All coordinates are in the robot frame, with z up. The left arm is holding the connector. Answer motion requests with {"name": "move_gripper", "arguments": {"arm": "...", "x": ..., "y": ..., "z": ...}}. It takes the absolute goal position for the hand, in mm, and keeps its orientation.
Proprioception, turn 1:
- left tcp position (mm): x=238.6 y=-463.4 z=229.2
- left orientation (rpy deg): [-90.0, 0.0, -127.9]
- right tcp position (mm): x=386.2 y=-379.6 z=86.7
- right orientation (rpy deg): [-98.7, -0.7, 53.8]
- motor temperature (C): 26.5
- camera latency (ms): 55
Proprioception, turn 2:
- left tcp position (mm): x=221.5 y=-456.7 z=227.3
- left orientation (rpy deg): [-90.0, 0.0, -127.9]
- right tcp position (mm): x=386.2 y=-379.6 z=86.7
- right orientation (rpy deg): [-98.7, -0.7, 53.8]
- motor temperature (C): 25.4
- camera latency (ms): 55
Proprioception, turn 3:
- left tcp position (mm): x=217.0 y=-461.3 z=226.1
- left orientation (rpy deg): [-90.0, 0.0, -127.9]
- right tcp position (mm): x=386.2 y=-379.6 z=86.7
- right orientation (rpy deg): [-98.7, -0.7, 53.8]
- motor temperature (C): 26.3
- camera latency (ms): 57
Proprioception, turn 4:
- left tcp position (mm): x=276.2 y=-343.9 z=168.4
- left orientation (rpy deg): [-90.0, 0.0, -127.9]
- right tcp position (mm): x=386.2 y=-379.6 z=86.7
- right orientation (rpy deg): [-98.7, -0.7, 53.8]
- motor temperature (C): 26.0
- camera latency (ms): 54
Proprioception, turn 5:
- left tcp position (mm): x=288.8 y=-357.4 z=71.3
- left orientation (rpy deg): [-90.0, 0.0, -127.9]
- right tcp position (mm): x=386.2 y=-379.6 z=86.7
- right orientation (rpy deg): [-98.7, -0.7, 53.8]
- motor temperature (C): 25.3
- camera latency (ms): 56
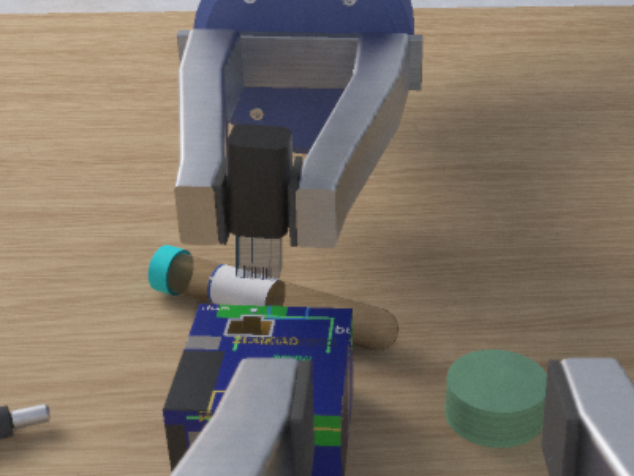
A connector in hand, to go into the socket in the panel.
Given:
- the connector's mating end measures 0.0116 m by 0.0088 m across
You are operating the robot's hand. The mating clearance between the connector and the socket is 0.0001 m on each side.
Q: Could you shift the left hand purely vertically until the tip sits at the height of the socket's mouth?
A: {"name": "move_gripper", "arguments": {"arm": "left", "x": 288.8, "y": -357.4, "z": 52.2}}

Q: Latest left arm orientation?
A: [-90.0, 0.0, -127.9]

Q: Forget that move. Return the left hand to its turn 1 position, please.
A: {"name": "move_gripper", "arguments": {"arm": "left", "x": 238.6, "y": -463.4, "z": 229.2}}
